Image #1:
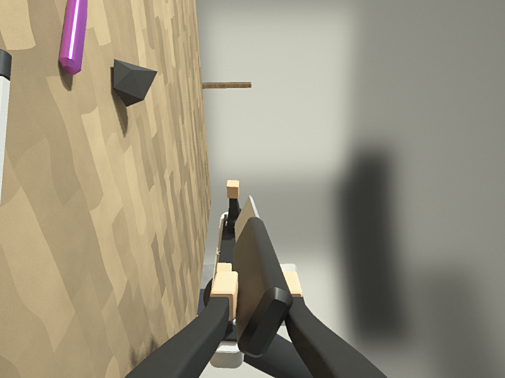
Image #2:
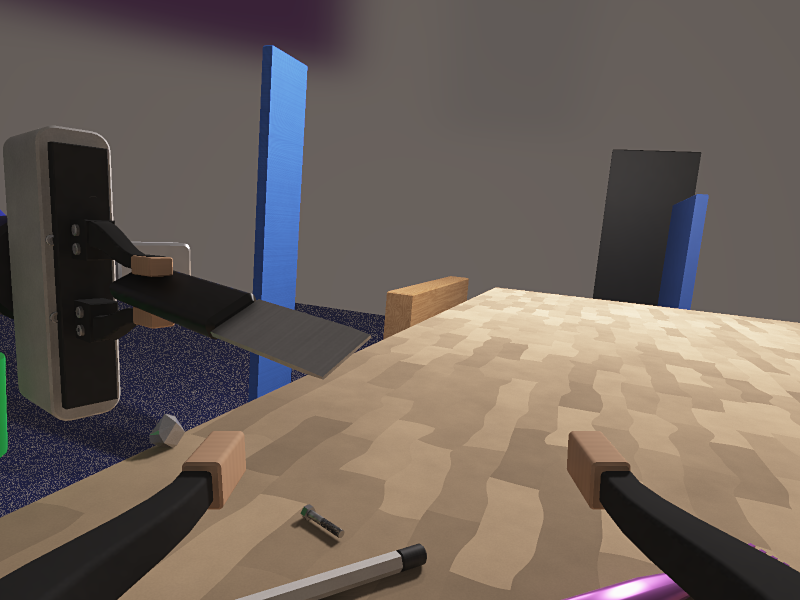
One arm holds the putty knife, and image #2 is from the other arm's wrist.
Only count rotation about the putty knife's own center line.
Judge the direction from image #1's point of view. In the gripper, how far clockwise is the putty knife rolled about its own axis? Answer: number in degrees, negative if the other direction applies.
+27.1

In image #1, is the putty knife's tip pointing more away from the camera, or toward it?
Away
